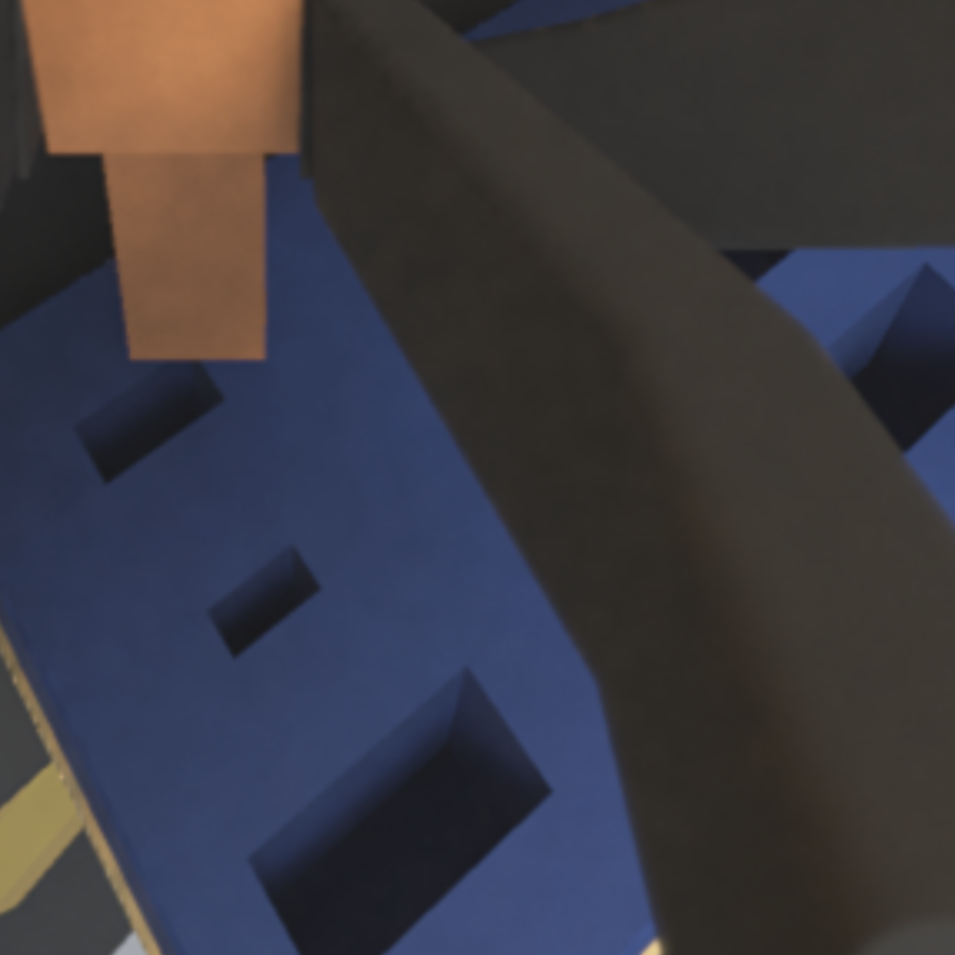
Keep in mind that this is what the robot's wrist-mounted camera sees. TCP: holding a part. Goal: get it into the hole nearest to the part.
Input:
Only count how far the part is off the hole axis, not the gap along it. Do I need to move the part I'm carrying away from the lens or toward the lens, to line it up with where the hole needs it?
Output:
I need to move it toward the lens.
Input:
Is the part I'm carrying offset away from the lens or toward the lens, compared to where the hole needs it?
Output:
It's offset away from the lens.
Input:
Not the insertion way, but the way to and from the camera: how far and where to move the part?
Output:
4.0 mm closer to the camera
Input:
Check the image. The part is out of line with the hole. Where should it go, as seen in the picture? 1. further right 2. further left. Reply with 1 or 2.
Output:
2
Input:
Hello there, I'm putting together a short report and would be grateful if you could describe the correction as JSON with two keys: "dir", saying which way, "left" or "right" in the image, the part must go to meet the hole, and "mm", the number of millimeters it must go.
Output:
{"dir": "left", "mm": 7.7}
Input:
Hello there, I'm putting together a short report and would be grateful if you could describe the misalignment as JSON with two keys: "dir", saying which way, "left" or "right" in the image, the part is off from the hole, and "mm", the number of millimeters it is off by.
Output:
{"dir": "right", "mm": 7.7}
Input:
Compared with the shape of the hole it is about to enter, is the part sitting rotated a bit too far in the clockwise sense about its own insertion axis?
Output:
Yes
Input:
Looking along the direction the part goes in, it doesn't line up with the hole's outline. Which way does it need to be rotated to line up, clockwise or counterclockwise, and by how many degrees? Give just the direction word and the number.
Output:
counterclockwise 35
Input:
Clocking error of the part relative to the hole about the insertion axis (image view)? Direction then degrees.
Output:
CW 35 deg
